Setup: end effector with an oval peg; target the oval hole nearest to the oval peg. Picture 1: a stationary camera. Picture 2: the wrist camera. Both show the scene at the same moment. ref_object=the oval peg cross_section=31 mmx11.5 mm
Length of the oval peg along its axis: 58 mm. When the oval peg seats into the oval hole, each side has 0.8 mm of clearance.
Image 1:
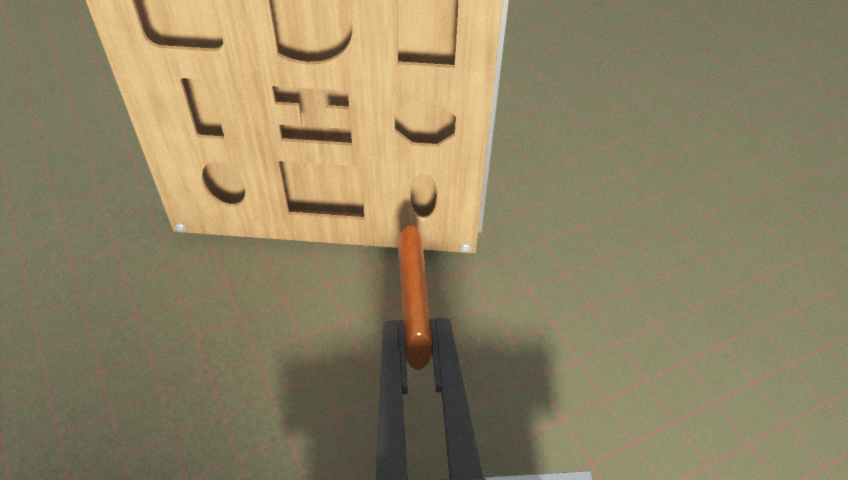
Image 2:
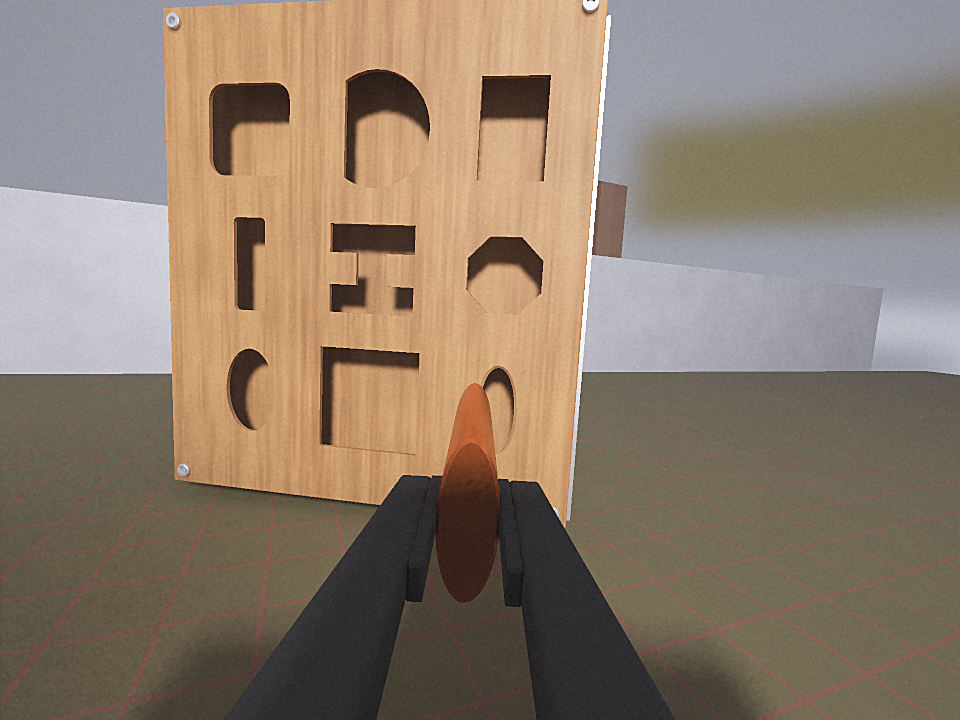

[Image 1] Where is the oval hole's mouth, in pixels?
(423, 198)
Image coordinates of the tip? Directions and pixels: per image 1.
(410, 245)
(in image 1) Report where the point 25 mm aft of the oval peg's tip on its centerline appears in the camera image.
(413, 289)
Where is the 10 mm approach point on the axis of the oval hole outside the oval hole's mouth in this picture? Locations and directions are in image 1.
(421, 213)
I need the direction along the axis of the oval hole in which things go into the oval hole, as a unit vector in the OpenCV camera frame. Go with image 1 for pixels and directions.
[0.08, -0.78, 0.62]
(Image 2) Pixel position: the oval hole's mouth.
(496, 412)
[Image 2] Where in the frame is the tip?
(472, 432)
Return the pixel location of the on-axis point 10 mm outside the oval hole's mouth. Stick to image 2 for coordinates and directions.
(492, 418)
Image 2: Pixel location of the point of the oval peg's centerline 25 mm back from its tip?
(471, 460)
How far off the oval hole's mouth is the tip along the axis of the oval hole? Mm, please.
29.8 mm
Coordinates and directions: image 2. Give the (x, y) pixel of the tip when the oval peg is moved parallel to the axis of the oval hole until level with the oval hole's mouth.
(486, 411)
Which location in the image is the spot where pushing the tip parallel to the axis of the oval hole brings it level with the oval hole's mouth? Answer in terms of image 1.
(415, 198)
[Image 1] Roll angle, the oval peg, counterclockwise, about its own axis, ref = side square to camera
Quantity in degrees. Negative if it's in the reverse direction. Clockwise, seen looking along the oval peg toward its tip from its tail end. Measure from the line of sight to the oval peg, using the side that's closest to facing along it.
-3
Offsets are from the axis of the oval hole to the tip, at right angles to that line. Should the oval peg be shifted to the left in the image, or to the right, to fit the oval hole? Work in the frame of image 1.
It should be shifted to the right.
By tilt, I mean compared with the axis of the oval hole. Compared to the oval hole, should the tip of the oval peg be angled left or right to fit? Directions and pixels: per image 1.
Right.
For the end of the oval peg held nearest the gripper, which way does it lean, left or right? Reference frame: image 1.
right
